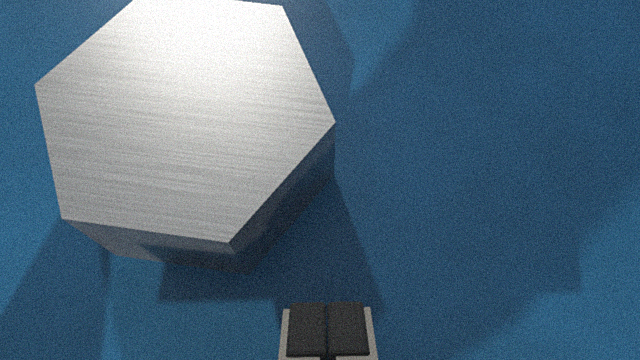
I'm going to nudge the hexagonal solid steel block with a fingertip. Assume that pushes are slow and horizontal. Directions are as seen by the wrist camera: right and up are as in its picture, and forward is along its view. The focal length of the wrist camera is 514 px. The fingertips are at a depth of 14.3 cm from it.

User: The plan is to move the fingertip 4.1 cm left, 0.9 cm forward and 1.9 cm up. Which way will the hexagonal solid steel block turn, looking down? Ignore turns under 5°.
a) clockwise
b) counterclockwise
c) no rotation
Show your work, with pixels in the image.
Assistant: The push goes from (326, 319) to (185, 247).
In the image, it goes mostly left.
The center of mass is at (197, 133). Projected to the push's height, it's at (199, 138).
The push's line passes below the center of mass.
Pushing left, below the center of mass, turns it clockwise.
Answer: a
